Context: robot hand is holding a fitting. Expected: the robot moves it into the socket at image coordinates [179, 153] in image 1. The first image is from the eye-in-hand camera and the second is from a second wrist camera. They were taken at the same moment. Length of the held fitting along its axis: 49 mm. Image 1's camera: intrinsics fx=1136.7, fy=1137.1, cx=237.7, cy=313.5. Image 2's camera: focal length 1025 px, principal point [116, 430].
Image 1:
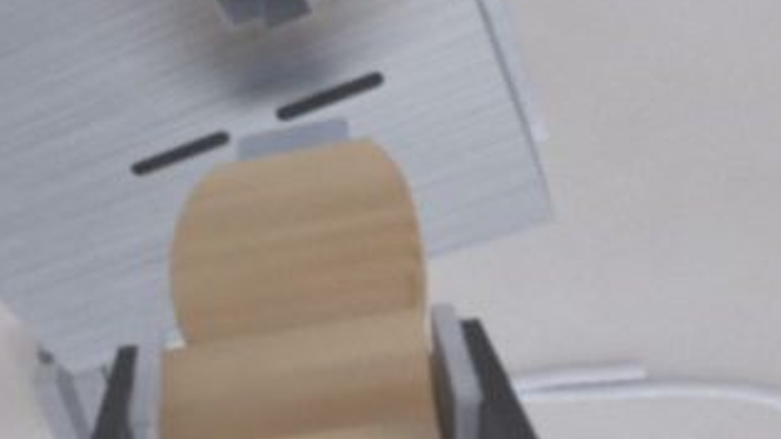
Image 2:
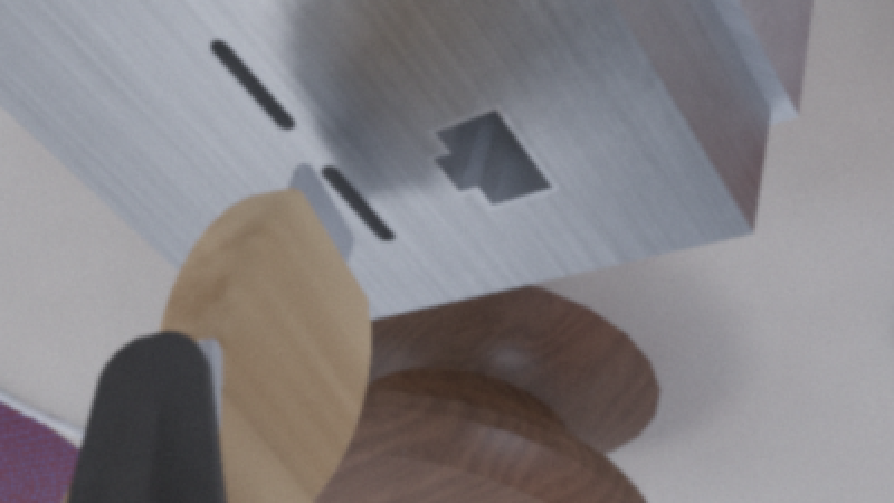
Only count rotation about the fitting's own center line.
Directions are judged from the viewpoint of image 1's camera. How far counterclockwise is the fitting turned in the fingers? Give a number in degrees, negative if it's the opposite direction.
9
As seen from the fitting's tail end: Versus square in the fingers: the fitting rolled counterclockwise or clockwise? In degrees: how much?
9° counterclockwise
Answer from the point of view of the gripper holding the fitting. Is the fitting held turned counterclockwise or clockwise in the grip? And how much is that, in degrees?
9° counterclockwise
